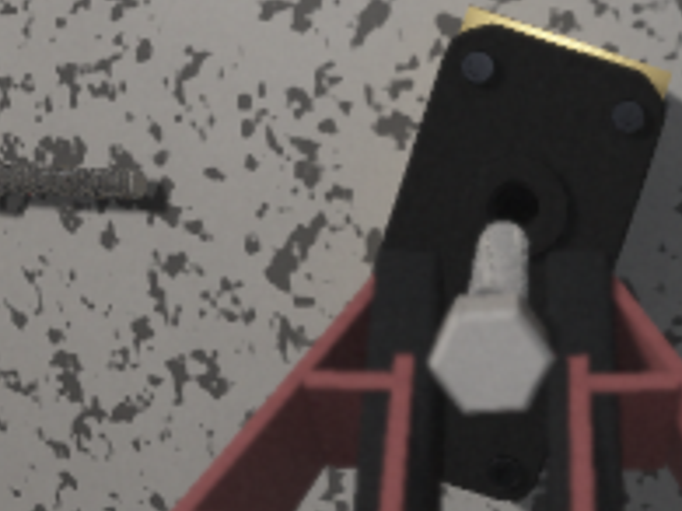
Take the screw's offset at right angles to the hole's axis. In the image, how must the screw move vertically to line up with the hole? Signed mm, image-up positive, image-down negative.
-1.7 mm

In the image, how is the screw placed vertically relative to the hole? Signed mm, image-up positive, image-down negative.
+1.7 mm

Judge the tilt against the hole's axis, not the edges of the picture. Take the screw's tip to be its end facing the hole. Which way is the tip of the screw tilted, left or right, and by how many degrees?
Left, 2 degrees

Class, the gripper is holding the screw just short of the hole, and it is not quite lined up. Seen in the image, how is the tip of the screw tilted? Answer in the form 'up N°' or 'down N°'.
up 2°

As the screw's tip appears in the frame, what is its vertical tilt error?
Tip tilted up

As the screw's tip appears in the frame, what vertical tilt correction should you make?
Tip tilted down
